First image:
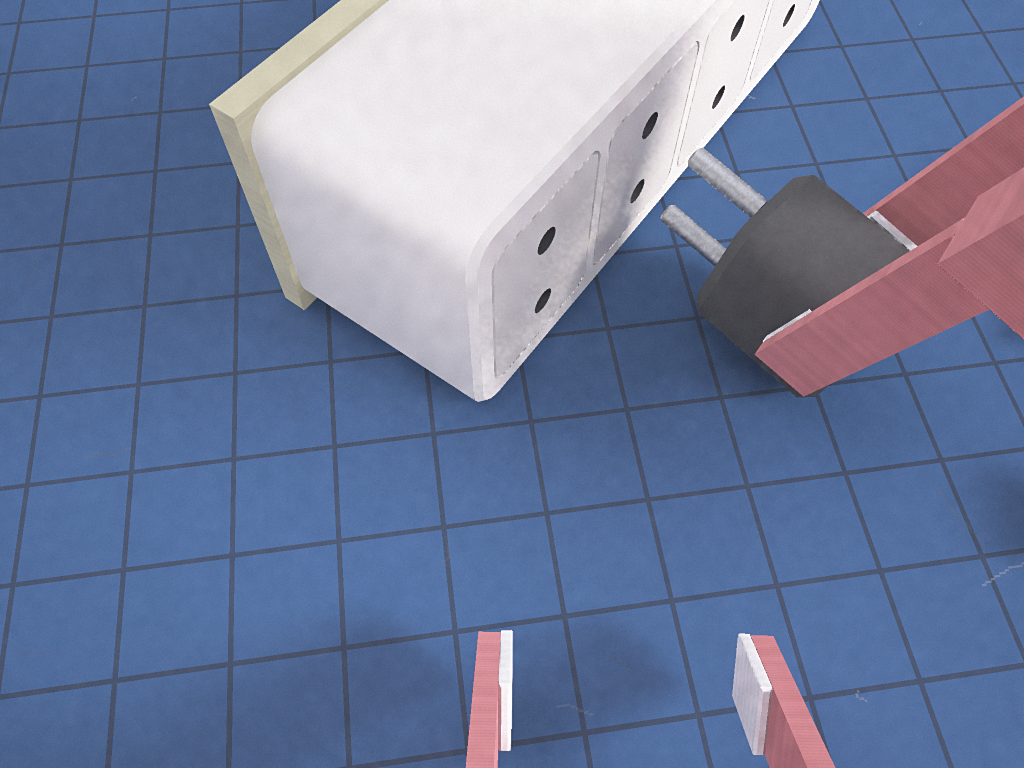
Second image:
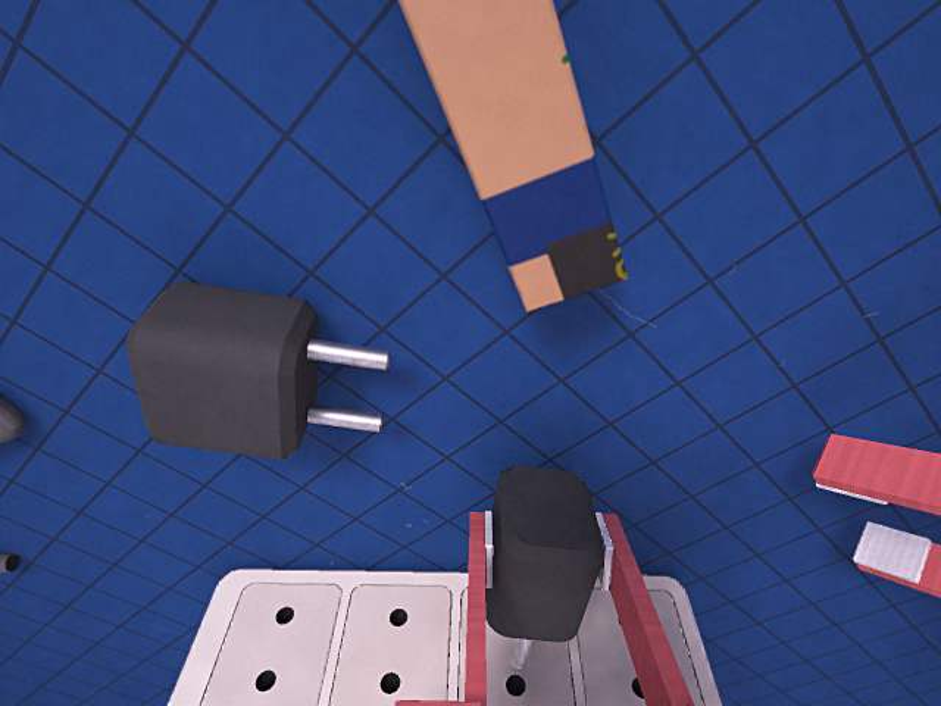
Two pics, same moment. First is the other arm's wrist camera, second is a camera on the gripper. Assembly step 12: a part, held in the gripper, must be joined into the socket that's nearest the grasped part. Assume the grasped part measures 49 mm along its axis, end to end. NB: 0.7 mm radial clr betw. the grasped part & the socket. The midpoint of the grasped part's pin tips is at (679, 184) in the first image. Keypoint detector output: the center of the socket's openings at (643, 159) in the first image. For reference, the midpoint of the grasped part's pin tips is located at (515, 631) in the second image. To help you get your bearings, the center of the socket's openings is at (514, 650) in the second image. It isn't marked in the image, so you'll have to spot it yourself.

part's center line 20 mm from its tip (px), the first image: (753, 246)
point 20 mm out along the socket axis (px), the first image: (728, 203)
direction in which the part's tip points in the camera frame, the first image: [-0.71, -0.67, 0.20]
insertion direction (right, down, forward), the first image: [-0.81, -0.52, 0.28]
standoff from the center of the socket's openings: 0.0090 m
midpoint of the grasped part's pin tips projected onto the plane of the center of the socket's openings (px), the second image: (514, 645)
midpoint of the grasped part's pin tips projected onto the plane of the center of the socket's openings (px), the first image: (642, 165)
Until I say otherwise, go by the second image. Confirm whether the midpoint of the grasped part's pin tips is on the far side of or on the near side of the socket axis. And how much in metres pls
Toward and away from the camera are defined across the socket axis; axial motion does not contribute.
0.0015 m to the far side
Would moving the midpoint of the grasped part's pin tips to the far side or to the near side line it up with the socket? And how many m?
0.0015 m to the near side
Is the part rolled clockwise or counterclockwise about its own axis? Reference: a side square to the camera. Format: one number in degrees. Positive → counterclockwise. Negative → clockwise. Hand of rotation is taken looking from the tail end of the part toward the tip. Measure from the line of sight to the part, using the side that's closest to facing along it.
17
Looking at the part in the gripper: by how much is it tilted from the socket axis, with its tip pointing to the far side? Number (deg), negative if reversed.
-10
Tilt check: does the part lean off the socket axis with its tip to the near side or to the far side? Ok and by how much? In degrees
10° to the near side
